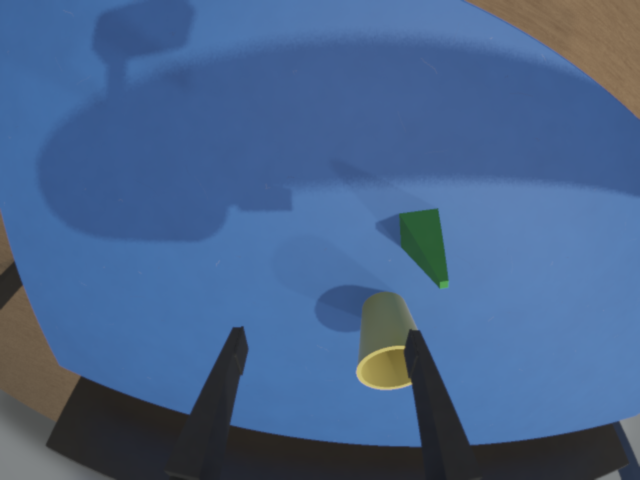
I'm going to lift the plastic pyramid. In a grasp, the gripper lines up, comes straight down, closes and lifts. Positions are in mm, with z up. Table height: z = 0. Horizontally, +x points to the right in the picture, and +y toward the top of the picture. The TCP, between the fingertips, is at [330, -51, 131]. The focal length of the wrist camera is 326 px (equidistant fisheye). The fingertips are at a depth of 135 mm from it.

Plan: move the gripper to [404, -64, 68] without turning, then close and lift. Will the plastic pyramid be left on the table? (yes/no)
no

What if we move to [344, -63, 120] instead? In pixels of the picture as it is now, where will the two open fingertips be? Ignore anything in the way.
[281, 338] and [424, 338]

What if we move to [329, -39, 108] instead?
[250, 282] and [400, 284]
